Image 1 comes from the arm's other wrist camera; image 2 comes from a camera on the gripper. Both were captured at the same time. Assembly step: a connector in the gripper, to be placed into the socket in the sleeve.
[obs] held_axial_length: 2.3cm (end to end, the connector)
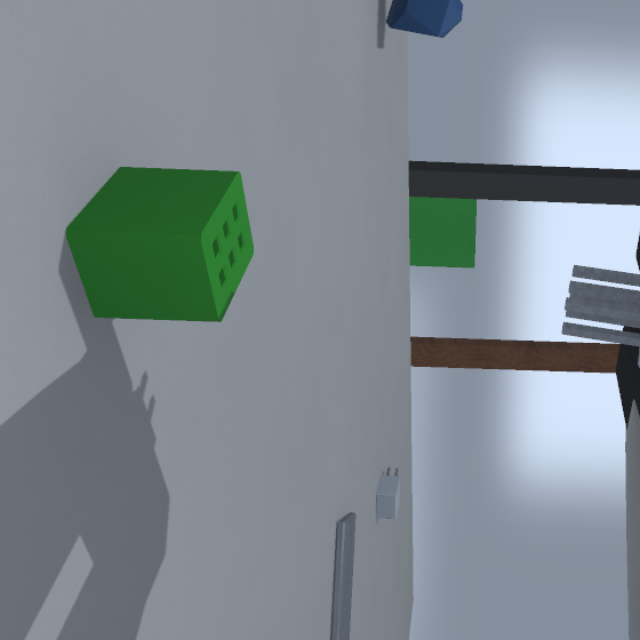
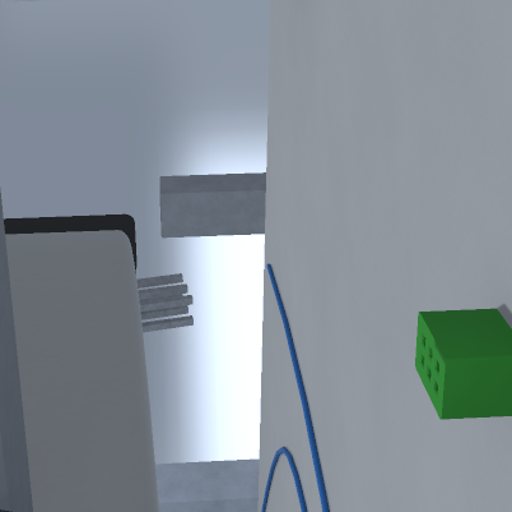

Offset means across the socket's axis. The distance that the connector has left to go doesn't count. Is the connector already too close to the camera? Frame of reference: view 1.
No

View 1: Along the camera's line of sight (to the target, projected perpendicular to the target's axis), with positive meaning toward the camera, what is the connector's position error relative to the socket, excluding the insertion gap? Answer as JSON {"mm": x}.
{"mm": -10.1}

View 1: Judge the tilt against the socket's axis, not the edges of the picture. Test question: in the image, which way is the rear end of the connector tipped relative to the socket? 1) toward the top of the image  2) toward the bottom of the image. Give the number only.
2

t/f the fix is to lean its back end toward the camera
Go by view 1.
false

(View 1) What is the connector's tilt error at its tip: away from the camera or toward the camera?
The tip is off by 9° away from the camera.

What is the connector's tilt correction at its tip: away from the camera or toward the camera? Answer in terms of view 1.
The tip needs 9° toward the camera.

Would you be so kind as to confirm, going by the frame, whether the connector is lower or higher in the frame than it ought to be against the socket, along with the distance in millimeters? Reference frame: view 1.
Lower, 4.6 mm

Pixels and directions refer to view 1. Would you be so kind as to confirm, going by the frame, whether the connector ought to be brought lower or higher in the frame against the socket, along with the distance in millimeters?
Higher, 4.6 mm

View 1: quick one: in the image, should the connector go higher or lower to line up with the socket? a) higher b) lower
a
